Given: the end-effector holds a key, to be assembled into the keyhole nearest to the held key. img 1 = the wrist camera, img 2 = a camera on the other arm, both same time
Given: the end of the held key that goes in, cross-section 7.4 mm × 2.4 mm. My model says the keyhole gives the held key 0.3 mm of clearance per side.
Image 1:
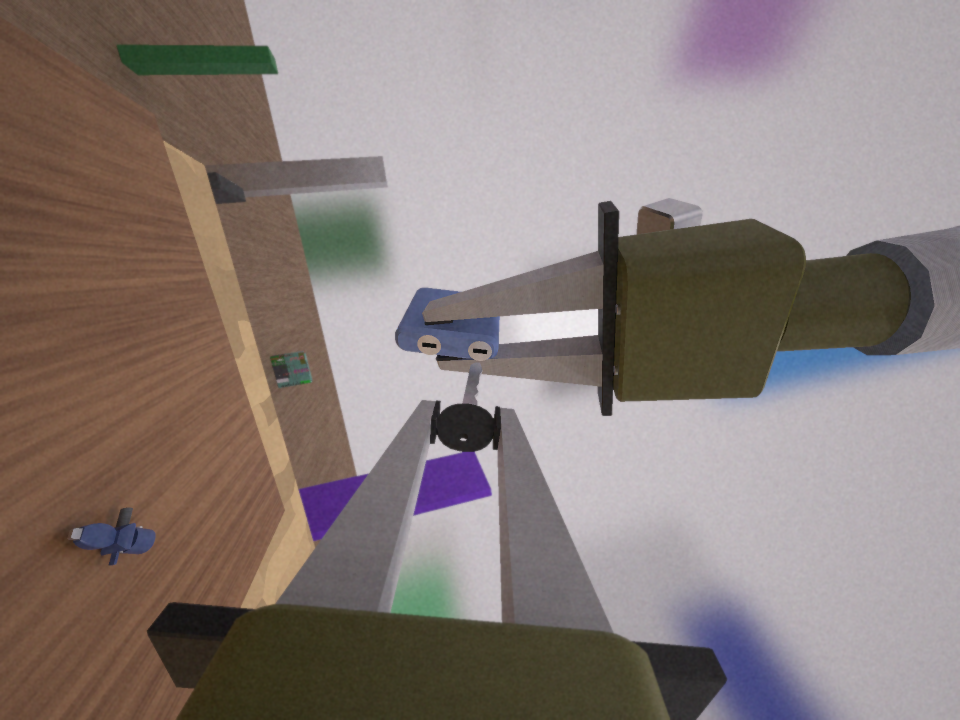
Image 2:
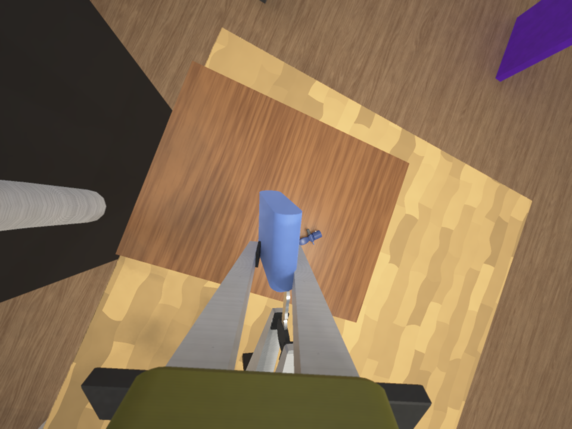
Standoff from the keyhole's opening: 6 mm
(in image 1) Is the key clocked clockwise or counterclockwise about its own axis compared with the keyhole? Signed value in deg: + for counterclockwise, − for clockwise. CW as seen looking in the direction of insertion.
0
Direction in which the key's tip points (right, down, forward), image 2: [0.07, -0.93, -0.37]
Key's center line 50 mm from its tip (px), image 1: [464, 432]
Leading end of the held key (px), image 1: [477, 364]
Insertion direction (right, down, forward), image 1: [0.07, -0.58, 0.81]
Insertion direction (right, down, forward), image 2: [0.07, -0.94, -0.33]
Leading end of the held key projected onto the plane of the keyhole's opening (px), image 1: [478, 357]
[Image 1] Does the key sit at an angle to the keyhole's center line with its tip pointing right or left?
Right
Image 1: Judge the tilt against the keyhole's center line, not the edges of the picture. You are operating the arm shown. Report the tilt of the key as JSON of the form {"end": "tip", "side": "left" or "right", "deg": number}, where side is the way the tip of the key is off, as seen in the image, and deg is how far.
{"end": "tip", "side": "right", "deg": 2}
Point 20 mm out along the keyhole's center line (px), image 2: [280, 307]
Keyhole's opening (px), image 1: [480, 351]
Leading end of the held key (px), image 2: [287, 290]
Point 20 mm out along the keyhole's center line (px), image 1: [477, 373]
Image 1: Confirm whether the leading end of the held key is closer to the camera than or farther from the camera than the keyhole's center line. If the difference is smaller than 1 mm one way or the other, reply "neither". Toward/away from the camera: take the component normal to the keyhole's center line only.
Farther
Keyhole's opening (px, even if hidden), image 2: [282, 284]
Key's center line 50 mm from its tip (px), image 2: [283, 340]
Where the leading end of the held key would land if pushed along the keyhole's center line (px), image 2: [288, 282]
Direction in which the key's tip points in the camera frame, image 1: [0.11, -0.59, 0.80]
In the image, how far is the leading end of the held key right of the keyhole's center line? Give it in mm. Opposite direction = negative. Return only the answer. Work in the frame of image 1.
0
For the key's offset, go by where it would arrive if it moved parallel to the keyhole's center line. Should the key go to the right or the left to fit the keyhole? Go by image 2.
It should go to the left.
